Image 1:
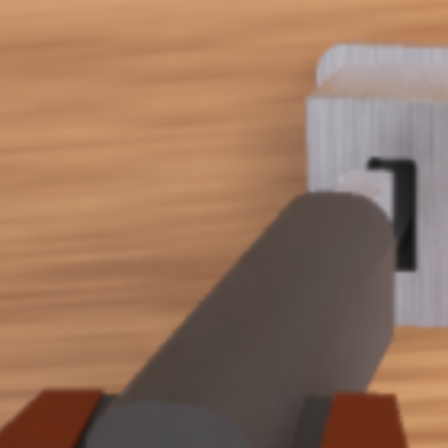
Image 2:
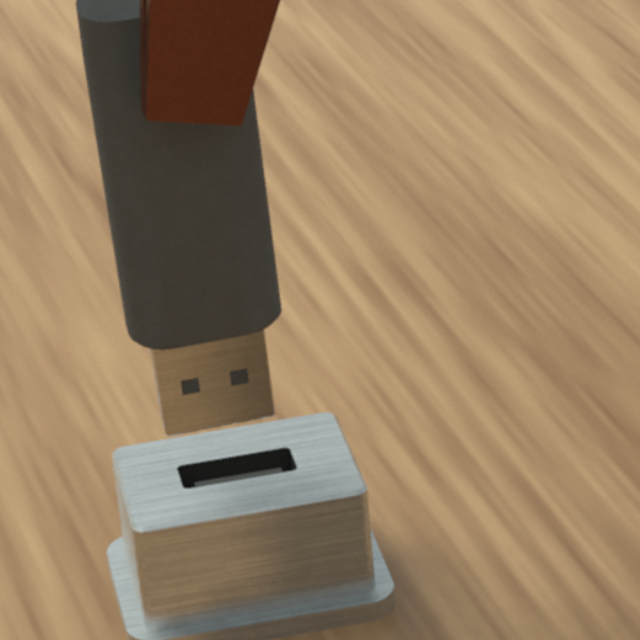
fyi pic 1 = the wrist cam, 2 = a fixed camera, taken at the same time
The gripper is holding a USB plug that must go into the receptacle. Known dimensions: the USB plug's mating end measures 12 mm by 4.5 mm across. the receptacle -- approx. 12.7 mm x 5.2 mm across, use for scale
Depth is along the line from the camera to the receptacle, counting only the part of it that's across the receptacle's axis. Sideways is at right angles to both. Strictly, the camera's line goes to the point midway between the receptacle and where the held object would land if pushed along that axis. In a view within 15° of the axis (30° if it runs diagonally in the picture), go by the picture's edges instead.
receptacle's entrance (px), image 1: (392, 215)
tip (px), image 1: (369, 228)
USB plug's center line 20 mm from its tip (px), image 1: (312, 315)
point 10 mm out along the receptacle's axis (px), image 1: (371, 254)
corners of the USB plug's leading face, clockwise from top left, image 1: (347, 168), (392, 171), (392, 286), (347, 283)
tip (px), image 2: (218, 417)
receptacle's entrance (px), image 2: (236, 467)
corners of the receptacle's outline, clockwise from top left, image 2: (175, 465), (289, 446), (298, 469), (183, 489)
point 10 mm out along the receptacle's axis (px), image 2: (228, 388)
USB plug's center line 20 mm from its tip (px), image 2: (194, 253)
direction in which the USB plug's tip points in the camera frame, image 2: [0.13, 0.86, 0.50]
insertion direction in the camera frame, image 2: [0.10, 0.87, 0.48]
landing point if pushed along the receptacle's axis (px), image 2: (224, 473)
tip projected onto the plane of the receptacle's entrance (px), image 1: (385, 201)
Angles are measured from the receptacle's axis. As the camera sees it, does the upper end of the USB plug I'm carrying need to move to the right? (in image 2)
Yes
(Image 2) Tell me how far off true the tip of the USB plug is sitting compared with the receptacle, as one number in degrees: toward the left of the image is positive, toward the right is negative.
-2°
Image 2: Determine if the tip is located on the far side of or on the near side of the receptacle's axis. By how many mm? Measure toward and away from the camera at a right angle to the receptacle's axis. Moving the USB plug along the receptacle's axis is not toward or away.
0.9 mm to the near side
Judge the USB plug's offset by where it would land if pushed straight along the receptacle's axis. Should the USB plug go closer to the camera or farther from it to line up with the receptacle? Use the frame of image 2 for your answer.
Farther
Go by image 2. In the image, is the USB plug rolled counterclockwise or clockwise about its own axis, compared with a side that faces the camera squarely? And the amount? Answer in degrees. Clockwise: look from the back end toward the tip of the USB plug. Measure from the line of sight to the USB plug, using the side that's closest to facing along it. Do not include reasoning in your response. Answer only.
5 deg counterclockwise
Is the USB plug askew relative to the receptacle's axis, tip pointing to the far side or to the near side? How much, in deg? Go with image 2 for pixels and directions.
1 deg to the far side
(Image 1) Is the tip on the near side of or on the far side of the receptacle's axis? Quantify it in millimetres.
1.0 mm to the near side
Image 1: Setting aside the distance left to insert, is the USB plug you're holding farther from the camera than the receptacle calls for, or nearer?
Nearer
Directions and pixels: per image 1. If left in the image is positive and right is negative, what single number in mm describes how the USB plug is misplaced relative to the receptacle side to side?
+1.4 mm
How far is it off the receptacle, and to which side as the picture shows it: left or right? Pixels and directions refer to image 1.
1.4 mm to the left
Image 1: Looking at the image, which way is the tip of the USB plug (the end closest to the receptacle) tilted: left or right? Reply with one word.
right
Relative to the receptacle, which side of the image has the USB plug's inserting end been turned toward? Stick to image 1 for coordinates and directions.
Right
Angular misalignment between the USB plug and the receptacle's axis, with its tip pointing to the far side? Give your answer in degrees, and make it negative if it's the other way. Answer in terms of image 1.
1
